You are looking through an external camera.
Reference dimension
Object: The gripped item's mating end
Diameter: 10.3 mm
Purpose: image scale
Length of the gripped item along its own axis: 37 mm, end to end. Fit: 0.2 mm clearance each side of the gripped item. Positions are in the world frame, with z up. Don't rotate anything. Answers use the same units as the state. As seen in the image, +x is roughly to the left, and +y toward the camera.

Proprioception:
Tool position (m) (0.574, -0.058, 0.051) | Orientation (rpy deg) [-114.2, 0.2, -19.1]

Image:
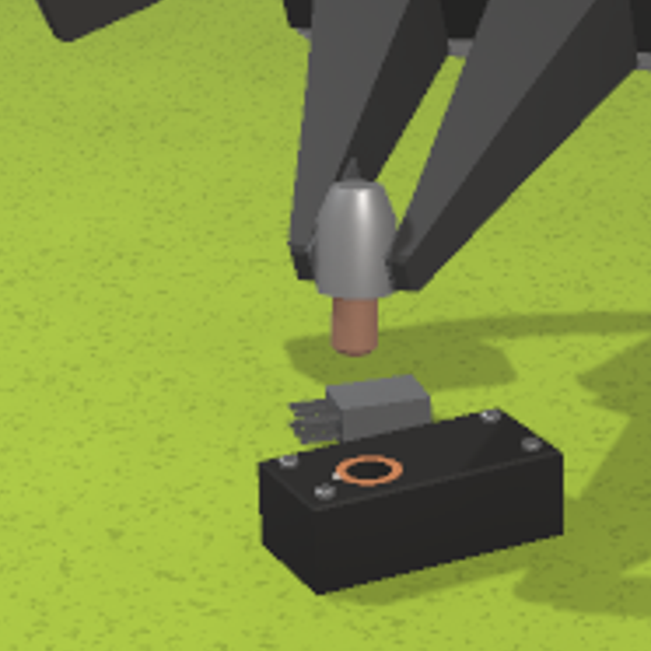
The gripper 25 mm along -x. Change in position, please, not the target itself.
(-0.025, 0.000, 0.000)
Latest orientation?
[-114.2, 0.2, -19.1]
